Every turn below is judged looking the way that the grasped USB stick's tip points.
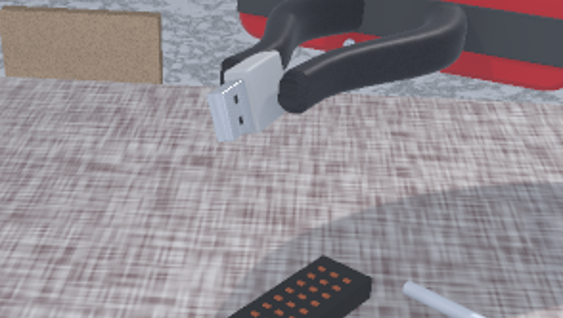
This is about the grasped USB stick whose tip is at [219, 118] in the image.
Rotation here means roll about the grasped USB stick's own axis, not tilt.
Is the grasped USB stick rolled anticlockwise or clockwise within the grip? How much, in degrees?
clockwise, 16 degrees

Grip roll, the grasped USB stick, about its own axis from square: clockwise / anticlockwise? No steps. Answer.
clockwise
